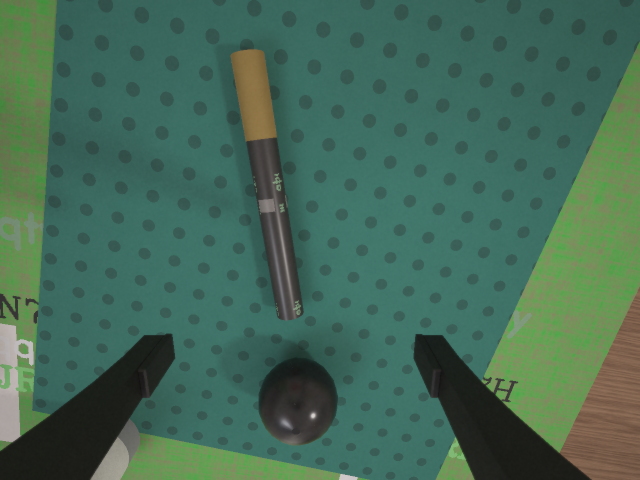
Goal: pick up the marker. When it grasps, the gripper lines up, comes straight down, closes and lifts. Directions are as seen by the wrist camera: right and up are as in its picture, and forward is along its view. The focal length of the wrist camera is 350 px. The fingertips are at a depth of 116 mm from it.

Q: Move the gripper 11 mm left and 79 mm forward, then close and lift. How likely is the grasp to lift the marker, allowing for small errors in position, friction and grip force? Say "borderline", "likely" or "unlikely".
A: unlikely

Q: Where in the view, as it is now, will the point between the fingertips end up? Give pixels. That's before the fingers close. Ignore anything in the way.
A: (285, 302)

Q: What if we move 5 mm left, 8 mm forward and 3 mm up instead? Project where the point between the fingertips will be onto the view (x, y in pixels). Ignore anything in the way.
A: (283, 330)

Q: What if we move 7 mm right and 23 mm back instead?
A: (314, 372)
